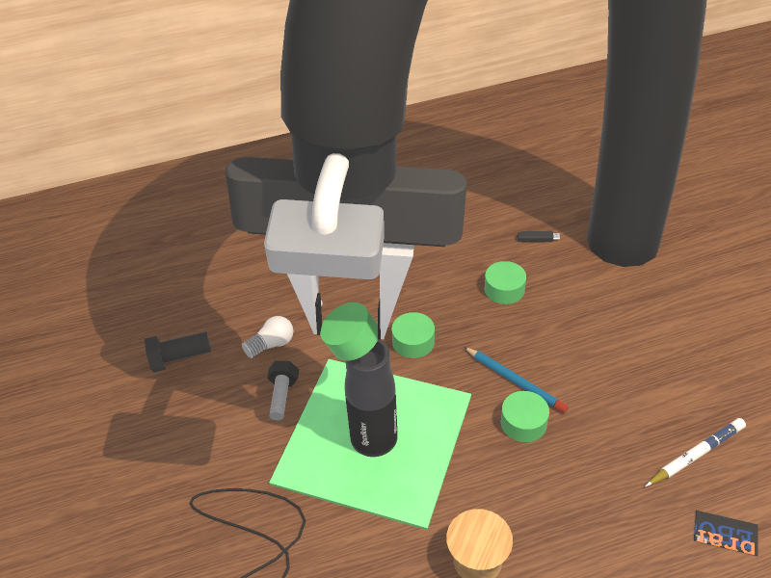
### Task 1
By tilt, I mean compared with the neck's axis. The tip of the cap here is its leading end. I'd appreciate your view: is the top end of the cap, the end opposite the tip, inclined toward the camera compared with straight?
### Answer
No

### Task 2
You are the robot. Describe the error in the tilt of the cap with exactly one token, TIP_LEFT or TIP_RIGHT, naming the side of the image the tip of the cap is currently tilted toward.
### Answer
TIP_RIGHT

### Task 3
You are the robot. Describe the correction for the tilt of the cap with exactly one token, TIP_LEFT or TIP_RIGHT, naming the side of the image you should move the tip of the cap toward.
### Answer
TIP_LEFT

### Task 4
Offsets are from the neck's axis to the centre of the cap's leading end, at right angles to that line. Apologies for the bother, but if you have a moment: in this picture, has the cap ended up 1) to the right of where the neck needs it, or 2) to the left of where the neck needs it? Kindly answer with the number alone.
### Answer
2

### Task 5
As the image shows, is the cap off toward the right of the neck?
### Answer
No
